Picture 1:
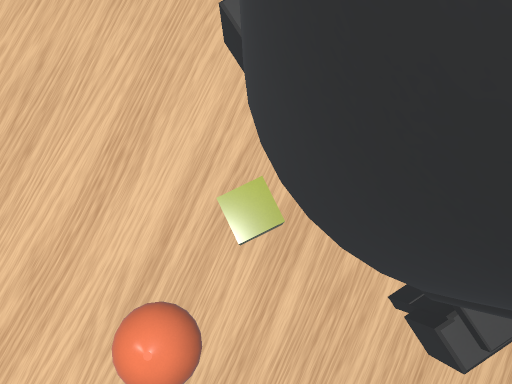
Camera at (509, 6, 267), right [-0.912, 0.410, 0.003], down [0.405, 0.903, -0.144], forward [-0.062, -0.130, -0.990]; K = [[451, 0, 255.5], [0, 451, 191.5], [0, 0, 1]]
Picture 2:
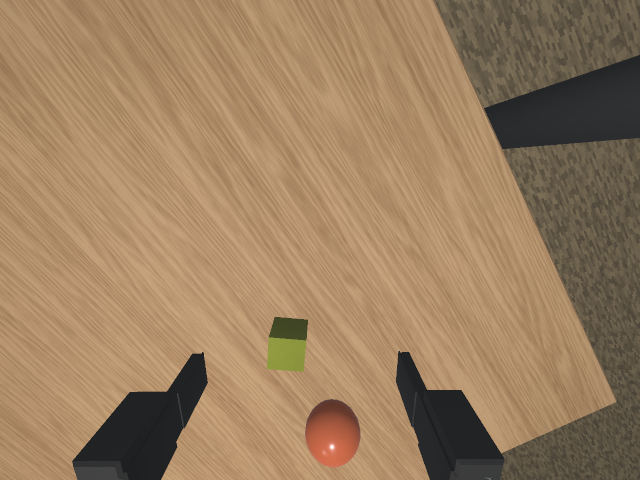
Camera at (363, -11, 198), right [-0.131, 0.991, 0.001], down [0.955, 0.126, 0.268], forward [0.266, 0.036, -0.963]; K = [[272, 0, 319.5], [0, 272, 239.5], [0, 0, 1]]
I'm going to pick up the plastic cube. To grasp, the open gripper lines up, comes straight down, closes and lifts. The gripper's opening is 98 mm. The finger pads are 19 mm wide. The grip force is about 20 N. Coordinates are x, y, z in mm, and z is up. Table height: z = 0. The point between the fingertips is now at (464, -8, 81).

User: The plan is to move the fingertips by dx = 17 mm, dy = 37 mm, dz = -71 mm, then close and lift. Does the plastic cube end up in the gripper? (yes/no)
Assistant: no

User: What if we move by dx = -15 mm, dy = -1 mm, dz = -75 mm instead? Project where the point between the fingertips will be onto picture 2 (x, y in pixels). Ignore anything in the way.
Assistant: (308, 279)

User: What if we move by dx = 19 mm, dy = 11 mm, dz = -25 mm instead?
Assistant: (318, 365)

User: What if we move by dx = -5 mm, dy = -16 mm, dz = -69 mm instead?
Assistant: (287, 293)

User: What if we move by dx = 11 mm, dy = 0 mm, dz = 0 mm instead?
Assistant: (299, 385)

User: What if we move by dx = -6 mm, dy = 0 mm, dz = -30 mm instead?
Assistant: (305, 323)

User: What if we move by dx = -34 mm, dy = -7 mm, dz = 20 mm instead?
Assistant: (291, 330)

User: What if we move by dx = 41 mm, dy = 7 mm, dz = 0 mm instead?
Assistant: (305, 430)

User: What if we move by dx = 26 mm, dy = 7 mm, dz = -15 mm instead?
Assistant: (309, 387)
